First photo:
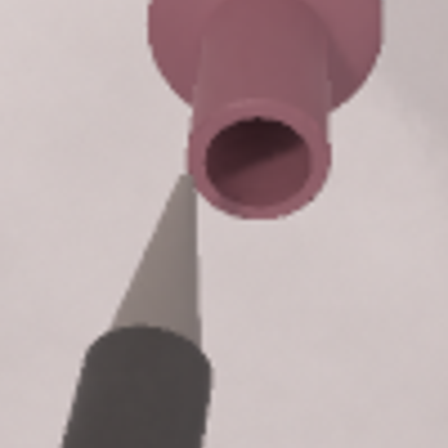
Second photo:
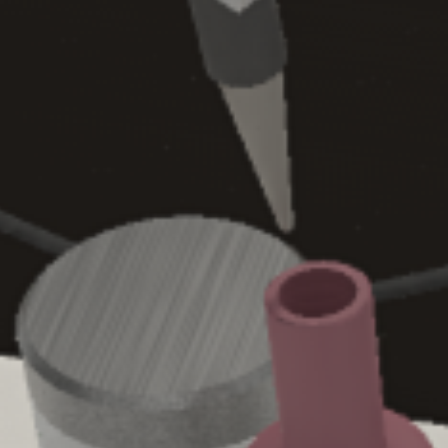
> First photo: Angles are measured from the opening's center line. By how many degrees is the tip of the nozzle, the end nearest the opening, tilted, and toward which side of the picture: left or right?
2.2° to the right

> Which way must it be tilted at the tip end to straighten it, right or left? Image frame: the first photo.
left

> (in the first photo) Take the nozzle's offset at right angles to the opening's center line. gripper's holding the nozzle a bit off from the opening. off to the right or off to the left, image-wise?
to the left

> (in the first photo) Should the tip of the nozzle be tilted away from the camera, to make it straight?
Yes

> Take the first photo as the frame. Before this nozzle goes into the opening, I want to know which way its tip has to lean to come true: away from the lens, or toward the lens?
Away from the lens

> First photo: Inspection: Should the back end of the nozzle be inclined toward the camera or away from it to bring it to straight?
The back end should be inclined 5.0° toward the camera.

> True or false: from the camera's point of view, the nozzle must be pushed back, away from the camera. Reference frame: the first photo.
True

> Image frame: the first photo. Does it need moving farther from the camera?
Yes.
